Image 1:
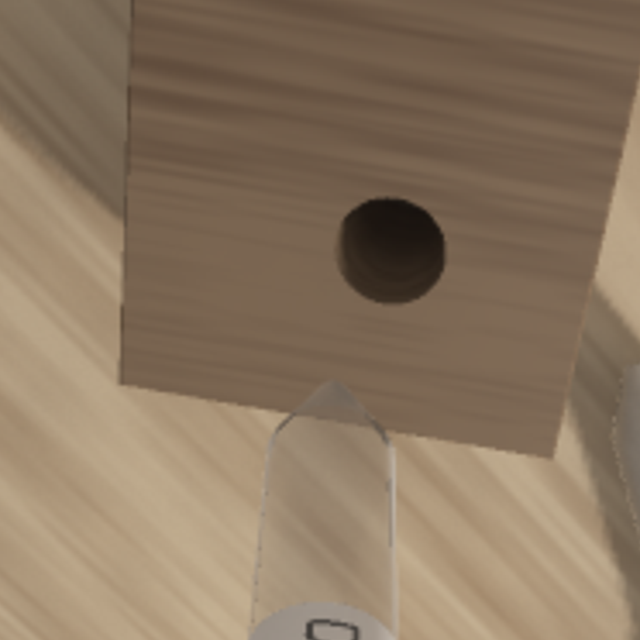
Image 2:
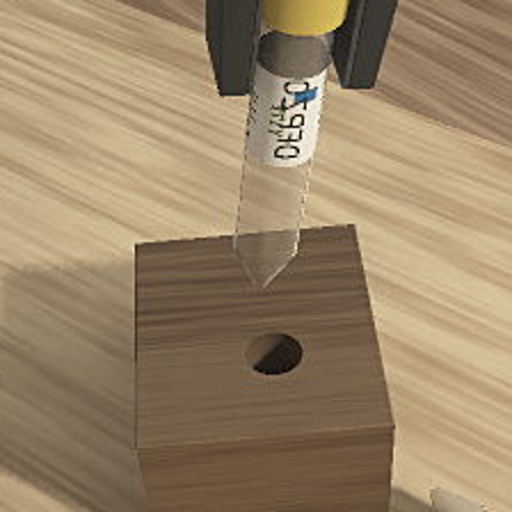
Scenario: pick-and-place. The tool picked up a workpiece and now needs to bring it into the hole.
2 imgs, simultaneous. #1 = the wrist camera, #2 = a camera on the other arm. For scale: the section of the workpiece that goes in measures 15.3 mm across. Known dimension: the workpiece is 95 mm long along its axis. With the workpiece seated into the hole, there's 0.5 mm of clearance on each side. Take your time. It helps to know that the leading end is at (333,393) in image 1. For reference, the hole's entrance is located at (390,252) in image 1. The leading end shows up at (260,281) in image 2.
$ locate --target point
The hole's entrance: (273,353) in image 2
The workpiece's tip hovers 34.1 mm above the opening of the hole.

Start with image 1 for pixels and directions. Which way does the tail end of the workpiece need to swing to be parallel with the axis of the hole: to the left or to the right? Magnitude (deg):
9 degrees left
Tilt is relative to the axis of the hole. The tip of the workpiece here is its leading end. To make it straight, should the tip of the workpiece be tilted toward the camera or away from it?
The tip should be tilted 6° away from the camera.
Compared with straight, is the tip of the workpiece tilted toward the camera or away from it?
The tip is tilted 6° toward the camera.
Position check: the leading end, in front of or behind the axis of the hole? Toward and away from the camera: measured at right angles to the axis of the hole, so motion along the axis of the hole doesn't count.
Behind
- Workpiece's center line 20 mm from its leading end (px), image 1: (329,491)
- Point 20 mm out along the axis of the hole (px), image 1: (373,306)
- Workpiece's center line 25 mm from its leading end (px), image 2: (269,212)
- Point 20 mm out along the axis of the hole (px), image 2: (270,302)
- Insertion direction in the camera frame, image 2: [0.05, 0.64, 0.76]
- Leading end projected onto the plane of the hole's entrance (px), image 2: (266,371)
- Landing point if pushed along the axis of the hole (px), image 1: (366,290)
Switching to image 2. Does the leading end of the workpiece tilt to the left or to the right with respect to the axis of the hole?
Left
